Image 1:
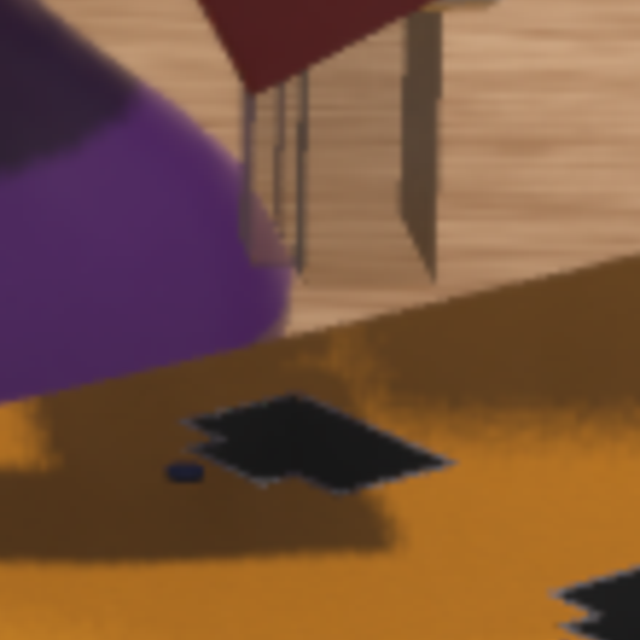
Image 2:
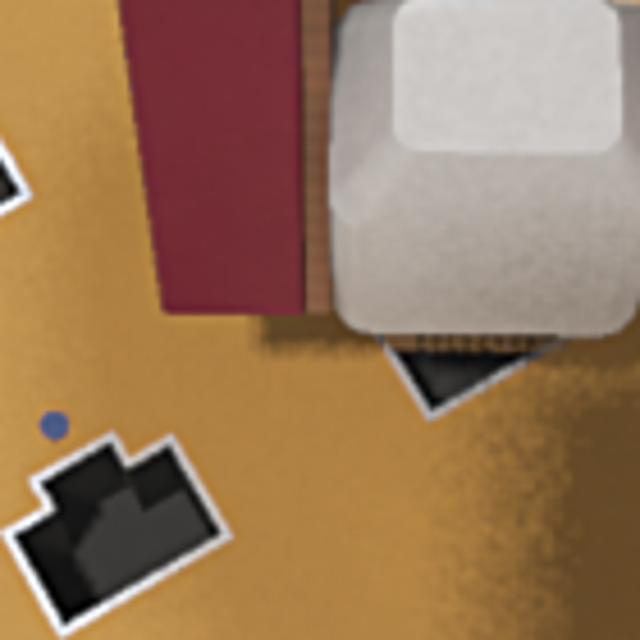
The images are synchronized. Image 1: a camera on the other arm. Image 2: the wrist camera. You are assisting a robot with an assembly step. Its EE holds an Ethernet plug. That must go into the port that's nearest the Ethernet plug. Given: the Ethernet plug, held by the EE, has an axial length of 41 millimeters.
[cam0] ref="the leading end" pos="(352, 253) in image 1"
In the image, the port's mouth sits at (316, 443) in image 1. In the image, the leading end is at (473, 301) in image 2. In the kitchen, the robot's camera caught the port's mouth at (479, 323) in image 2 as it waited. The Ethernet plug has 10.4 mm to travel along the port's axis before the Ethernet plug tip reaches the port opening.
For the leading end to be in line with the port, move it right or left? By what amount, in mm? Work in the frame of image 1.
1.6 mm left
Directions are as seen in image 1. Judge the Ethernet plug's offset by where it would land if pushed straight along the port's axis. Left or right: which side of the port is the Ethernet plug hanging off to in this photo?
right
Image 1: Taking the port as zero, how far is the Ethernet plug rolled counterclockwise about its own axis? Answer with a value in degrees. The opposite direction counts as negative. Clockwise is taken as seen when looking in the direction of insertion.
-32
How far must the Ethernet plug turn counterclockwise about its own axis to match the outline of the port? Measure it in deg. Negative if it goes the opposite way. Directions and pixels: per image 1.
32
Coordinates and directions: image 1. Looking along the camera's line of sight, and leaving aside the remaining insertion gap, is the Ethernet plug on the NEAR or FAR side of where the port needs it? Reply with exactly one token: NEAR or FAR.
NEAR
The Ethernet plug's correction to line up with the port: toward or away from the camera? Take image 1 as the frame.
Away
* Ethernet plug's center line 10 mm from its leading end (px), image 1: (357, 63)
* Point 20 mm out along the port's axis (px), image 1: (326, 67)
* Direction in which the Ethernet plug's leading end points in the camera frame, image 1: [-0.01, 0.98, 0.19]
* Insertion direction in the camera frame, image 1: [-0.01, 0.98, 0.19]
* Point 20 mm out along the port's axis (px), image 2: (493, 235)
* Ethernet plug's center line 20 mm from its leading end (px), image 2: (487, 205)
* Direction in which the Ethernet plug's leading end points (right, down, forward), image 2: [0.05, 0.33, 0.94]
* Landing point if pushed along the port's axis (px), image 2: (467, 344)
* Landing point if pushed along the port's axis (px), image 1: (347, 448)
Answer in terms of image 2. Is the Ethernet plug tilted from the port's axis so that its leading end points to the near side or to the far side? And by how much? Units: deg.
0°
